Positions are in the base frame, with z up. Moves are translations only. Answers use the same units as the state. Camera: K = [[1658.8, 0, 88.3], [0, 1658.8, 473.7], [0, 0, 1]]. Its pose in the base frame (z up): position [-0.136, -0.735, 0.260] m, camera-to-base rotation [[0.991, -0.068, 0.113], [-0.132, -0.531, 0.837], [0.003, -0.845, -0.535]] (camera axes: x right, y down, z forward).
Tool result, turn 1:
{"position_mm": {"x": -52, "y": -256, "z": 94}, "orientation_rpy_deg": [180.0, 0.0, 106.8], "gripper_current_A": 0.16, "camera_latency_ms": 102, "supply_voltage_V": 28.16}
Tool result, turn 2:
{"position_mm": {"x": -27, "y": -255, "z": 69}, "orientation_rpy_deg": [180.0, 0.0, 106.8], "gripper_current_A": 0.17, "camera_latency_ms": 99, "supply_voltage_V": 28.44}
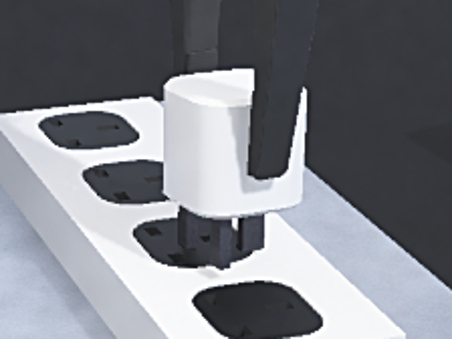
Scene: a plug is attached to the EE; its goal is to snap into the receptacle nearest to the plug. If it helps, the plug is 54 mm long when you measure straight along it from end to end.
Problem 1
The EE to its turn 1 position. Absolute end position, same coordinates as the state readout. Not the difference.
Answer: {"x": -52, "y": -256, "z": 94}
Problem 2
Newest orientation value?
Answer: [180.0, 0.0, 106.8]
